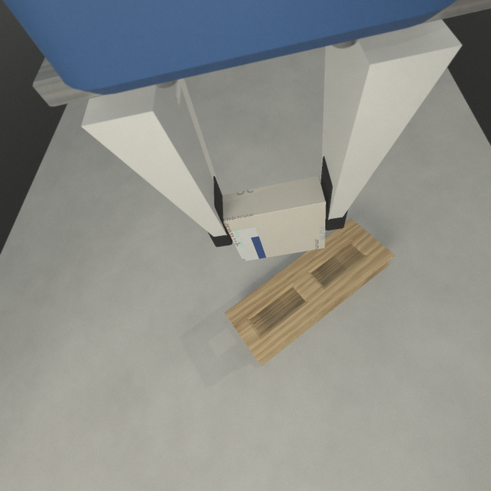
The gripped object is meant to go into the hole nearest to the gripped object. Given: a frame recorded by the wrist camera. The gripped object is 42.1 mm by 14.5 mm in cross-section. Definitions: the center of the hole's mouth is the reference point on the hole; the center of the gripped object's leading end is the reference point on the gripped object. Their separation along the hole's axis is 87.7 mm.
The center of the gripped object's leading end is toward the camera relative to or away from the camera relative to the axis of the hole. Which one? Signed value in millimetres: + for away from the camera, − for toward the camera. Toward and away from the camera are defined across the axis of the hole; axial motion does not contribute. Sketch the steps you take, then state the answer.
Lower end at (281, 243), hole at (277, 309)
Gap along the axis ≈ 87.7 mm
Pushed straight in, it lands at (288, 296)
Its miss has a component of 11.3 px away from the camera
Scale that way ≈ 1.24 px/mm
Offset = 11.3 / 1.24 = 9.1 mm
Answer: 9.1
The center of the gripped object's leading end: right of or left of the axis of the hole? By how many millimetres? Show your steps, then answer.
Lower end at (281, 243), hole at (277, 309)
Gap along the axis ≈ 87.7 mm
Pushed straight in, it lands at (288, 296)
Its miss has a component of 13.2 px right
Scale that way ≈ 1.28 px/mm
Offset = 13.2 / 1.28 = 10.3 mm
Answer: right, 10.3 mm
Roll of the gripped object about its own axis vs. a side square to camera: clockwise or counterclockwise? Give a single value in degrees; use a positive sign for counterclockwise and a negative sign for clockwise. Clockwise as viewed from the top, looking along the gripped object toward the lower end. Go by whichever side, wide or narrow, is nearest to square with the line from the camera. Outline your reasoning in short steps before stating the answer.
Across its lower end, its midline runs from (242, 249) to (321, 236)
Square to the camera, that would run from (242, 251) to (321, 233)
So it's rolled about 4° clockwise
Answer: -4
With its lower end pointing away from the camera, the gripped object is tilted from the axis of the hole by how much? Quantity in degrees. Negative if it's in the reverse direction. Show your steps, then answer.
If it were straight, the gripped object would be seen about 29° from end-on
It's seen about 31° from end-on
Its top leans 31 - 29 = 2° away from the camera, so its lower end points toward the camera
Answer: -2
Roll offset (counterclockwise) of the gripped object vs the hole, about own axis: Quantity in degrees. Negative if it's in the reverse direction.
-31
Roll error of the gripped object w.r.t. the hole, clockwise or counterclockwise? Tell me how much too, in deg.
clockwise, 31°
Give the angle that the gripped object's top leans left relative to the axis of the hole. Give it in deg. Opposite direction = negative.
3
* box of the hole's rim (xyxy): [249, 285, 305, 335]
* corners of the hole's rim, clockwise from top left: (249, 318), (292, 285), (305, 300), (261, 335)
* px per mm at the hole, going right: 1.3
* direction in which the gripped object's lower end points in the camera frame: [0.22, 0.48, 0.85]
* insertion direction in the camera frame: [0.17, 0.46, 0.87]
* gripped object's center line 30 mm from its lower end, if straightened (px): (276, 209)
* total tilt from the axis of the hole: 3°
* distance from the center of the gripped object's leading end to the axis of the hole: 13.7 mm
